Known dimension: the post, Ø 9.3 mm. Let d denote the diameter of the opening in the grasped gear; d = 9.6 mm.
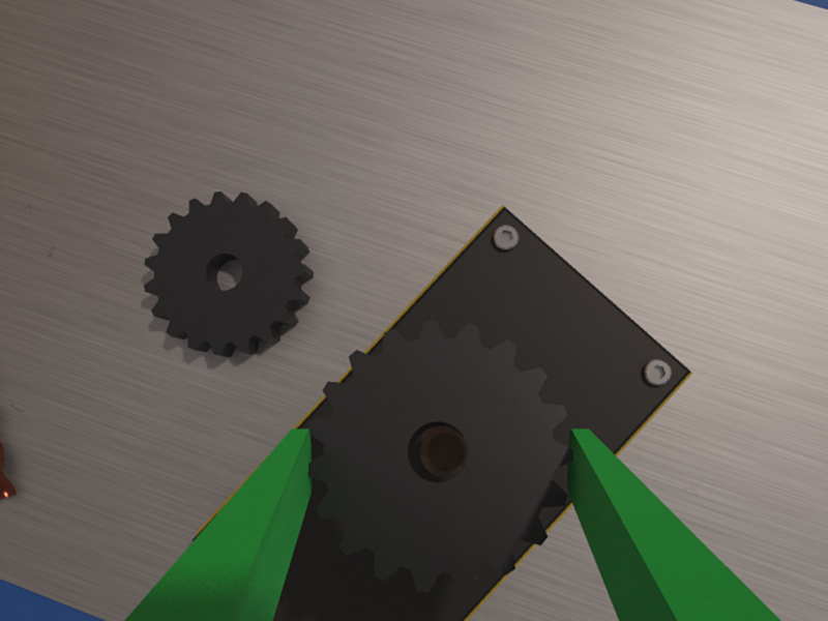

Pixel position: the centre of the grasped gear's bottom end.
[441, 454]
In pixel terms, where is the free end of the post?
[446, 451]
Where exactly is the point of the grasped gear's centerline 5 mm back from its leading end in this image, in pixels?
[439, 453]
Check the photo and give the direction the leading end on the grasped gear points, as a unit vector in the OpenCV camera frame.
[0.09, 0.22, 0.97]
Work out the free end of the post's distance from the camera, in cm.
14.5 cm
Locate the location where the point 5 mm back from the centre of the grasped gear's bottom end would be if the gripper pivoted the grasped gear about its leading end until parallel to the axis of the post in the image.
[439, 456]
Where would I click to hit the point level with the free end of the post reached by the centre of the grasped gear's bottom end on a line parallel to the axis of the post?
[442, 452]
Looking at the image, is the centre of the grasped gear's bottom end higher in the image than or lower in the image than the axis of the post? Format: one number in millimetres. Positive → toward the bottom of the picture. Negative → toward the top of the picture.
0
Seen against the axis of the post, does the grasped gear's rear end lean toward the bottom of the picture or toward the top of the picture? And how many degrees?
6 degrees up
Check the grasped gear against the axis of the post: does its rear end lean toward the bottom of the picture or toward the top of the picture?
up
